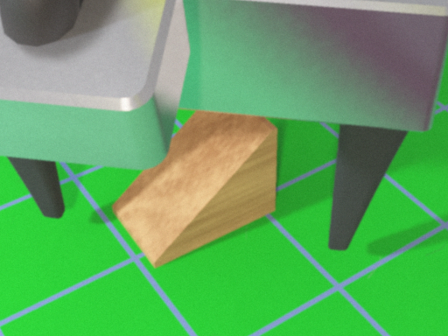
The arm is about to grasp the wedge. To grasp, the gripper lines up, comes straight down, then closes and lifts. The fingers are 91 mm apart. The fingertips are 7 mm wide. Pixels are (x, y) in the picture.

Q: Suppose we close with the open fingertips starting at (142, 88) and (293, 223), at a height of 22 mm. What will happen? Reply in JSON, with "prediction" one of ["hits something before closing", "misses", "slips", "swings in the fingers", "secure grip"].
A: {"prediction": "secure grip"}
